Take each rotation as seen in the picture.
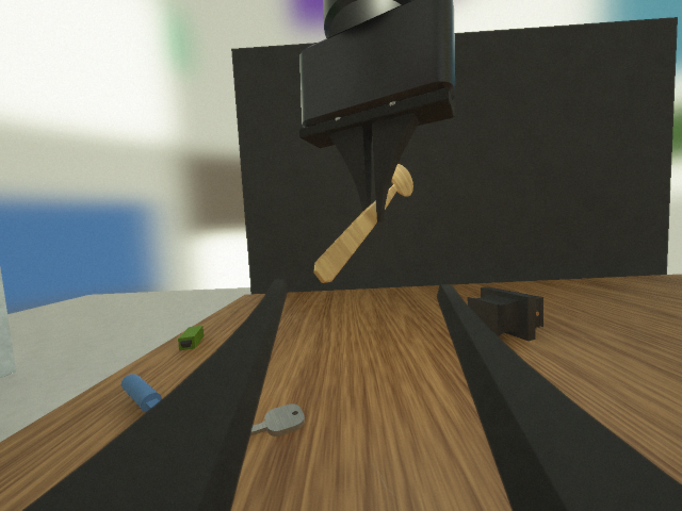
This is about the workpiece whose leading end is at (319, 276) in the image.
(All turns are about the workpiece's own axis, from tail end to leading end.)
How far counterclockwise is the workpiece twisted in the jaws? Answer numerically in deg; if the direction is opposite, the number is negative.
23.9
